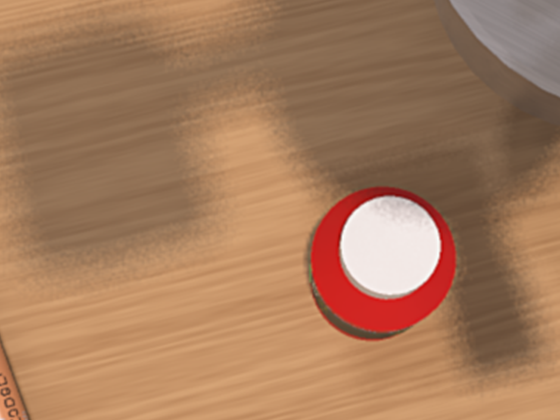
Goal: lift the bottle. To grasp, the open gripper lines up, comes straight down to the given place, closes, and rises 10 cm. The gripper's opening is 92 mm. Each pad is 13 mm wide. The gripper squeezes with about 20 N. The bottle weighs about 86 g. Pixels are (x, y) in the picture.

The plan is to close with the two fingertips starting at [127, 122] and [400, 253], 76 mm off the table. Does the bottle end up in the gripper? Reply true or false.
false
